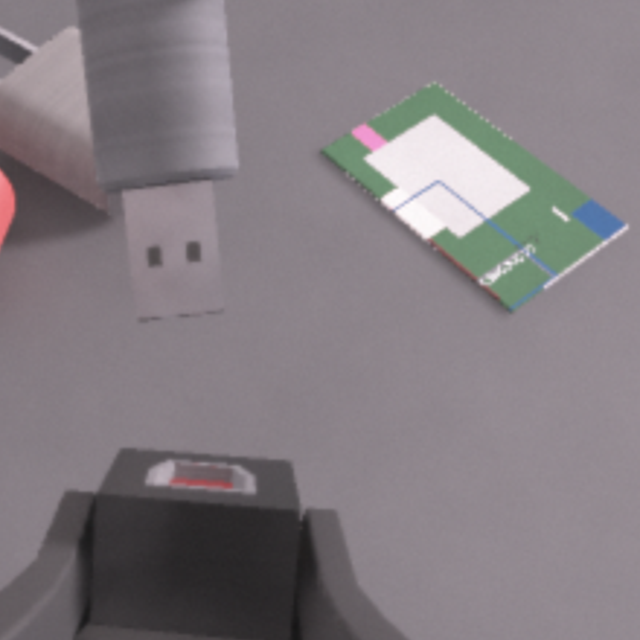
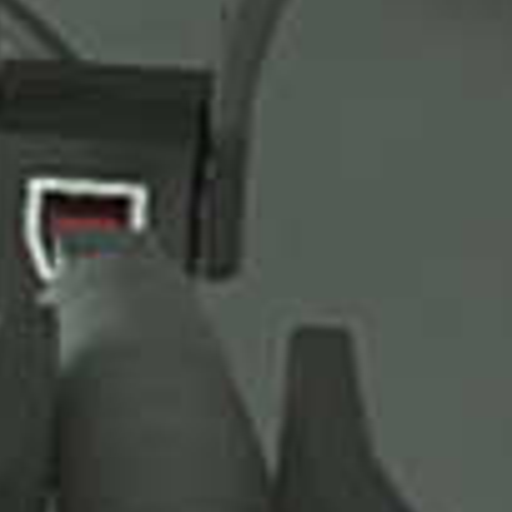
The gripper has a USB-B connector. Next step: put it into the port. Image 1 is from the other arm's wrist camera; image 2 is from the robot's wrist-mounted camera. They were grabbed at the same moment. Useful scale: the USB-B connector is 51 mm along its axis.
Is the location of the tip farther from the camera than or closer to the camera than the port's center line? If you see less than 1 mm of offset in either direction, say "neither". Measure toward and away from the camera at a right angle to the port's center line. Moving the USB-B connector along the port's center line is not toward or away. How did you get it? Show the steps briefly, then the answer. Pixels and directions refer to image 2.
Image 2: tip at (104, 268), port at (84, 232)
Image 1: tip at (181, 313), port at (201, 475)
Let g be the gap along the axis, d the offset away from image 2's camera, and s the offset to the right in image 2
s ≈ 2.4 mm
In image 2 it looks 2.6 mm out along the axis: 0.35 g + 0.93 d - 0.02 s = 2.6
In image 1 it looks 15.1 mm out along the axis: 0.96 g + 0.26 d + 0.05 s = 15.1
Solving: g = 16.5 mm, d = -3.4 mm
=> closer
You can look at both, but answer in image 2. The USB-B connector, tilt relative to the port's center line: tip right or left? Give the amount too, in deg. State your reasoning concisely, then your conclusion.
Tip at (104, 268)
30 mm back along its center line: (147, 443)
If it were straight, that would be at (71, 437)
The difference has a component of 76.0 px right
At about 15.52 px/mm, that's 76.0 / 15.52 = 4.9 mm
Its back end leans asin(4.9 / 30) = 9° that way, so its tip points left
=> left, 9°
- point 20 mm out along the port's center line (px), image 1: (215, 276)
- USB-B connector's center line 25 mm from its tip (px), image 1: (153, 36)
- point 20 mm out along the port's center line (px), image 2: (64, 317)
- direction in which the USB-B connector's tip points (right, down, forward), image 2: [-0.07, -0.31, 0.95]
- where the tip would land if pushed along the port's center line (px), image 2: (117, 203)
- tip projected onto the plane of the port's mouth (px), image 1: (171, 481)
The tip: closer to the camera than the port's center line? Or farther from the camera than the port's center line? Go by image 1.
closer
